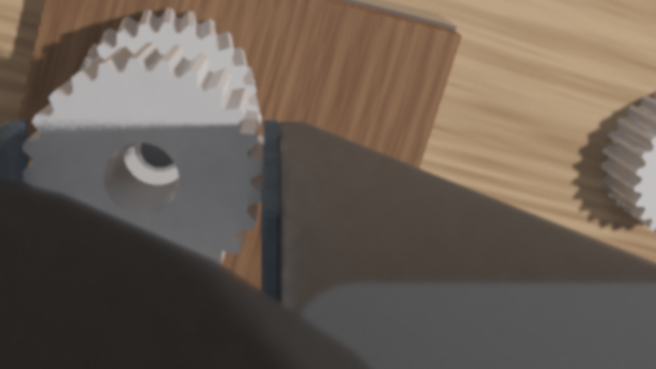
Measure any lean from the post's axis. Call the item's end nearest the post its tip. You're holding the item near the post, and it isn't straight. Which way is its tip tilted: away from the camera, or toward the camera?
away
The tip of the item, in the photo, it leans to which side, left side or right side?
right
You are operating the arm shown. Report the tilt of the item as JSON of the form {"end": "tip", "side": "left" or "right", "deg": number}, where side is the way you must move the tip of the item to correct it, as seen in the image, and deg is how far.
{"end": "tip", "side": "left", "deg": 8}
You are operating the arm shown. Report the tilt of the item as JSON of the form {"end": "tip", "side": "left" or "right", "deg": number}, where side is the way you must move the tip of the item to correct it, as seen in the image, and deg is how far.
{"end": "tip", "side": "left", "deg": 8}
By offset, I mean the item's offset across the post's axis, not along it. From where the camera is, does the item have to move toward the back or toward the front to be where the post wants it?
back
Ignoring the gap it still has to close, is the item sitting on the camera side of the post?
Yes
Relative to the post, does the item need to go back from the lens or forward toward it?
Back from the lens, 1.5 mm.
